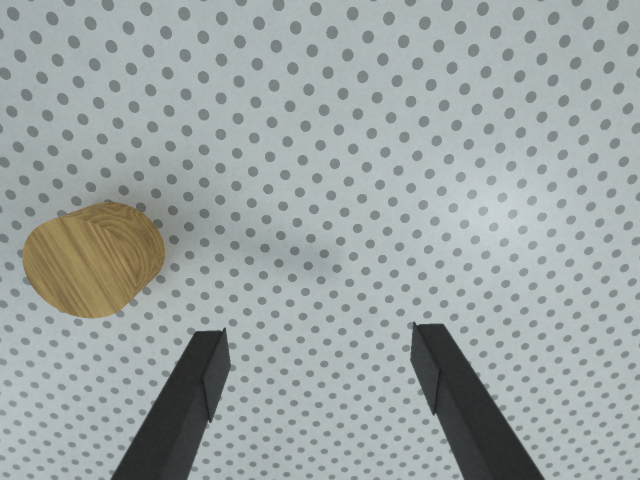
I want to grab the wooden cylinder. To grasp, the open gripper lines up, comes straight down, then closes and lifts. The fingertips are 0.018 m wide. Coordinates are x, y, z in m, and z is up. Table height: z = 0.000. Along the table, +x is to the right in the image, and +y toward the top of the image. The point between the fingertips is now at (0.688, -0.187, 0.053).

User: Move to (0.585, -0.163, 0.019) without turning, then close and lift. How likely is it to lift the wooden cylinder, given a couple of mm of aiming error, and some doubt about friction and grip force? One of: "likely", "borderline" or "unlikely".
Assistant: likely

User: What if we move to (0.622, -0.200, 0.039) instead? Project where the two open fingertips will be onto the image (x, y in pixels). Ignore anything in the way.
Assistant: (92, 353) and (255, 348)

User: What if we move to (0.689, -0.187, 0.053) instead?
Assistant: (230, 347) and (413, 341)

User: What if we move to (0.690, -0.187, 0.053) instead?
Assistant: (233, 347) and (415, 341)

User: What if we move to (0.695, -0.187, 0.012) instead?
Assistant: (261, 297) and (403, 292)
